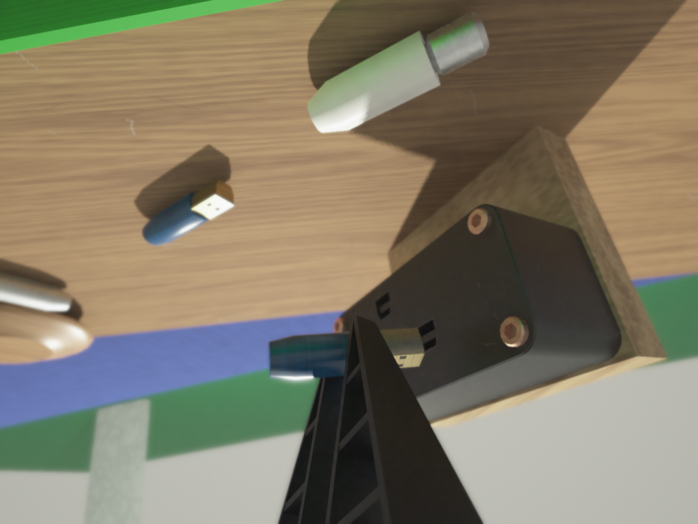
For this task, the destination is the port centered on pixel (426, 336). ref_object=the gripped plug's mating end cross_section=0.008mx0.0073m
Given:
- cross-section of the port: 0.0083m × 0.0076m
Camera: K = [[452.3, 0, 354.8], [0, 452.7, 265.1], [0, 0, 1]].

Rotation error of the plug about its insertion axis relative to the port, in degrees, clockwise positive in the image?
-18
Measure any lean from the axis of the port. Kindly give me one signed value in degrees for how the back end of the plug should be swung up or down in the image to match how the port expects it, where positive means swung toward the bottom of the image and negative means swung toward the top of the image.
-7°
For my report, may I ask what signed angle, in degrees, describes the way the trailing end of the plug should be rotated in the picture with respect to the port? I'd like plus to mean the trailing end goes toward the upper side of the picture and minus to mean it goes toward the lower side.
+7°
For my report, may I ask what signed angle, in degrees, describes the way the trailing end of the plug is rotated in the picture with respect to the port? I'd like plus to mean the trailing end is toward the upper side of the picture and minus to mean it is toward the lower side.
-7°
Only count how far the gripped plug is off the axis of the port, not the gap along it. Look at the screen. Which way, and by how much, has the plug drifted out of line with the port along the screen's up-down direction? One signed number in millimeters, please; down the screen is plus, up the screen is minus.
+3.4 mm
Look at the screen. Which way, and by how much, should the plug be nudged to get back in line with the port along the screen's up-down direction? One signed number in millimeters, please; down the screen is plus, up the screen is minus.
-3.4 mm
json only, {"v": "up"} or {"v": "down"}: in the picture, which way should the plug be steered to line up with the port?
{"v": "up"}
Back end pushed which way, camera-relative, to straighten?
Toward the camera.
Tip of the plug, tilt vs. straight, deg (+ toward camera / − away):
18°
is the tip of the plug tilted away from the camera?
no
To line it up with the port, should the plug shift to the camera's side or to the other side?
the other side
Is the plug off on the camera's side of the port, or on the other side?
the camera's side
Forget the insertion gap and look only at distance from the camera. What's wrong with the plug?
Too close to the camera.
